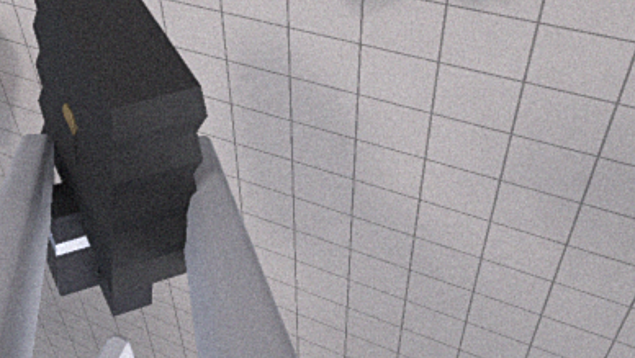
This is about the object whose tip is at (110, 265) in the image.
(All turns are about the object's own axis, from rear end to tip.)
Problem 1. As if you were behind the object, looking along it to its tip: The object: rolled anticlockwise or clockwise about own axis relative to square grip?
anticlockwise
